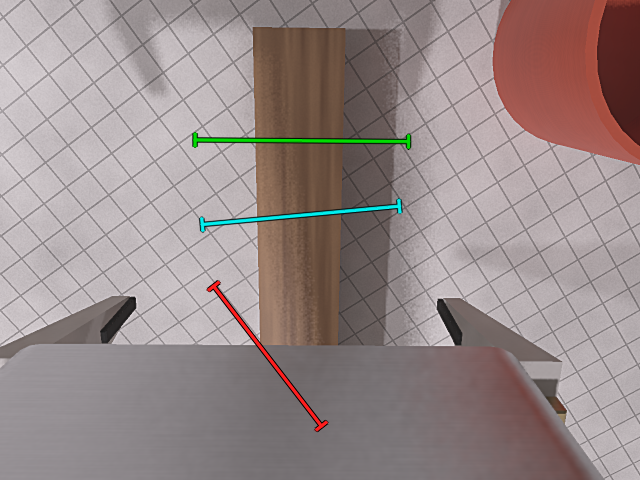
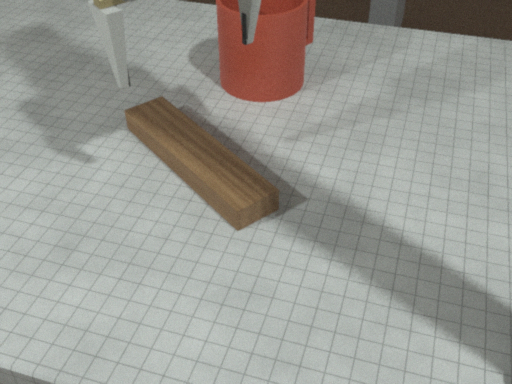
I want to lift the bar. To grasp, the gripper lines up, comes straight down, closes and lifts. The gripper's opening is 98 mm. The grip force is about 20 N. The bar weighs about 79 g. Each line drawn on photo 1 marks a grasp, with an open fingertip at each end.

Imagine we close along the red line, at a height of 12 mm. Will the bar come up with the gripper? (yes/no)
no
